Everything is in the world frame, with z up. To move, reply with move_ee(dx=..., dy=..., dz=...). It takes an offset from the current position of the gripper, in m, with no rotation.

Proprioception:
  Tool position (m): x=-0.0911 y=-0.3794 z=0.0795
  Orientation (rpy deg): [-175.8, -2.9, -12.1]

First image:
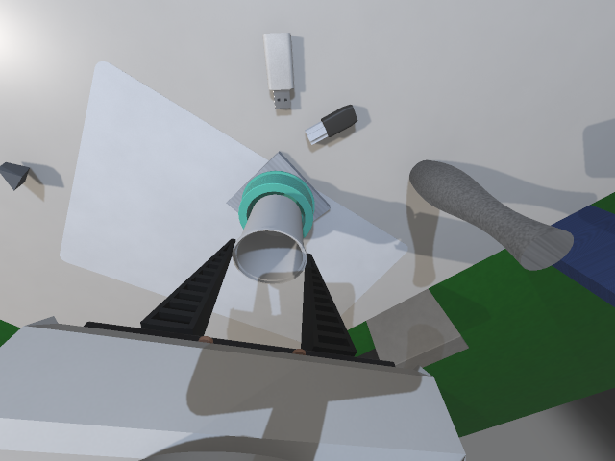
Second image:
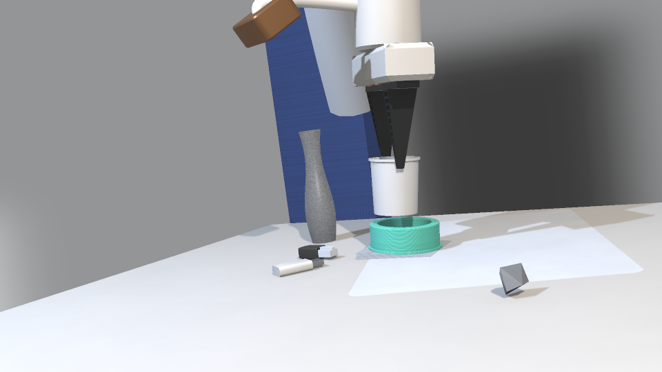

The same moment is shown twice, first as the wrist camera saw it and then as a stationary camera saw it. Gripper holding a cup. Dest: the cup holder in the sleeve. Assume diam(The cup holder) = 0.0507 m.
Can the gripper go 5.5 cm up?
move_ee(dx=0.0000, dy=0.0000, dz=0.0550)
